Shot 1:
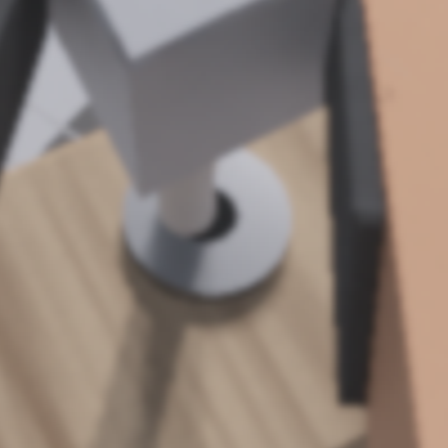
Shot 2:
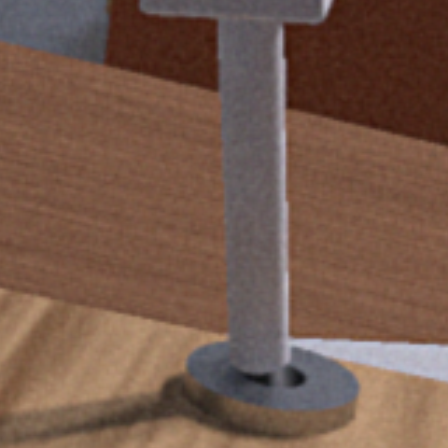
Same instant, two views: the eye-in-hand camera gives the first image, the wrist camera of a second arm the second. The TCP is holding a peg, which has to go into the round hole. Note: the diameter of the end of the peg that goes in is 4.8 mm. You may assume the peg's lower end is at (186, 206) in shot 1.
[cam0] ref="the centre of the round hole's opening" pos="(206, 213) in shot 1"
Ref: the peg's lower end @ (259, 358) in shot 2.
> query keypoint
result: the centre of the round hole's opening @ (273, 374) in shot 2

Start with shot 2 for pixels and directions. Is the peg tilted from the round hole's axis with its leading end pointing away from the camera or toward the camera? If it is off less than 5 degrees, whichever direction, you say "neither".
away
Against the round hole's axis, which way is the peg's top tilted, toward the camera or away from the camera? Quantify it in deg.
toward, 10 degrees
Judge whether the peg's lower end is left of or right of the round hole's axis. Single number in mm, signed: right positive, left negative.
-1.3
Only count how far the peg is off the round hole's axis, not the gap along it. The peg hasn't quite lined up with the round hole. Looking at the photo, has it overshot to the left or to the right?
It has overshot to the left.
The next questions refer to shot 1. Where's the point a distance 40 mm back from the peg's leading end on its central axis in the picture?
(182, 21)
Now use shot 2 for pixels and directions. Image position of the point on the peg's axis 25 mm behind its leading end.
(251, 67)
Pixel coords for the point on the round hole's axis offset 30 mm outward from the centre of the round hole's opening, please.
(334, 4)
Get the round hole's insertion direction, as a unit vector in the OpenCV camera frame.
[-0.15, 0.88, 0.46]
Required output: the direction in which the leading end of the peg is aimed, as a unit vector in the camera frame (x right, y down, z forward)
[0.02, 0.81, 0.59]
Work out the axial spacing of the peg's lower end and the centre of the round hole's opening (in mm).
0.7 mm
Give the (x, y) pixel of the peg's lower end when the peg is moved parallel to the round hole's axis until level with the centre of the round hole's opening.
(258, 366)
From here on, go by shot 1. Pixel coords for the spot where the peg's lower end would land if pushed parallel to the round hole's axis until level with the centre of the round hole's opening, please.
(185, 210)
